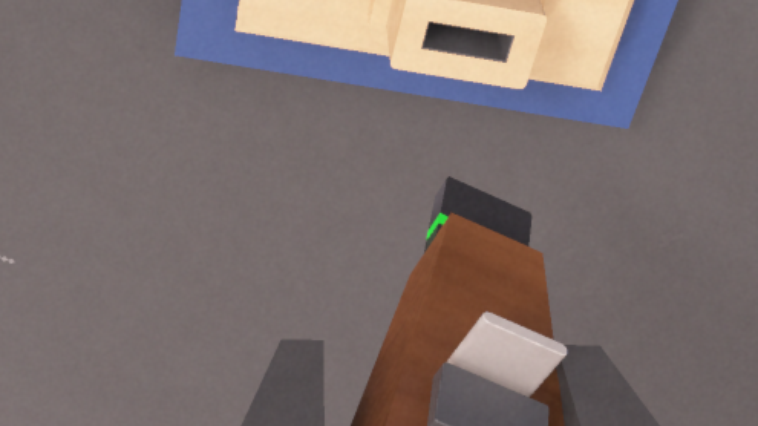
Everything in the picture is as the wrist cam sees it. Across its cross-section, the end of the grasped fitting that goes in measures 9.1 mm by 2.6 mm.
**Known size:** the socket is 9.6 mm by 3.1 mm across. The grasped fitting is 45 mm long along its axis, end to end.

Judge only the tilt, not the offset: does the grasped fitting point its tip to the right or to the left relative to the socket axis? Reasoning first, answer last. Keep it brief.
Tip at (483, 202)
20 mm back along its center line: (461, 352)
If it were straight, that would be at (512, 336)
The difference has a component of 54.2 px to the left
At about 12.05 px/mm, that's 54.2 / 12.05 = 4.5 mm
Its back end leans asin(4.5 / 20) = 13° that way, so its tip points to the right
Answer: right
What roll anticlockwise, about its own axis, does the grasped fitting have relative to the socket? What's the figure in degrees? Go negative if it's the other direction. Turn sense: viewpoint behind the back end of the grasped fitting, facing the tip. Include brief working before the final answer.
Across its tip, its midline runs from (443, 185) to (523, 220)
Matched to the socket, that would run from (440, 191) to (527, 214)
So it's rolled about 12° clockwise
Answer: -12
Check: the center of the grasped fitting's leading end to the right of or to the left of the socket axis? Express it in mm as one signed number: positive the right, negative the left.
-2.1
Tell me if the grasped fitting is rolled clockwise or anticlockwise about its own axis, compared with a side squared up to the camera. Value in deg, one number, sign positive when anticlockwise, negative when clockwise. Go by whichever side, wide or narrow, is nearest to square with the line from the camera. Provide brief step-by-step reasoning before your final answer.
Across its tip, its midline runs from (443, 185) to (523, 220)
Square to the camera, that would run from (439, 196) to (528, 209)
So it's rolled about 20° clockwise
Answer: -20
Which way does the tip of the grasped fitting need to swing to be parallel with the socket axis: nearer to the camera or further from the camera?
further
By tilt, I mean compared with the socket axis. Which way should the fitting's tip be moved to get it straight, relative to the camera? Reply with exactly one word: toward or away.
away
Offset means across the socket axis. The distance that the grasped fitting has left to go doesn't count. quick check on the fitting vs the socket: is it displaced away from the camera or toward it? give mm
away from the camera, 4.1 mm
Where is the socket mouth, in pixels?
(467, 42)
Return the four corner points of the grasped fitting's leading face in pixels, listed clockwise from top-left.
(449, 176), (530, 212), (517, 229), (438, 193)
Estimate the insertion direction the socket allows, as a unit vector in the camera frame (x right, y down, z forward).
[0.01, -0.58, 0.82]
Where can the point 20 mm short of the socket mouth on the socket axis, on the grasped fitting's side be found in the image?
(489, 133)
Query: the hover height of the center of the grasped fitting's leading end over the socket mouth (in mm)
25.6
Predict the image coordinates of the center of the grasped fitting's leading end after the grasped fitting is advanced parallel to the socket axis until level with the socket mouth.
(457, 78)
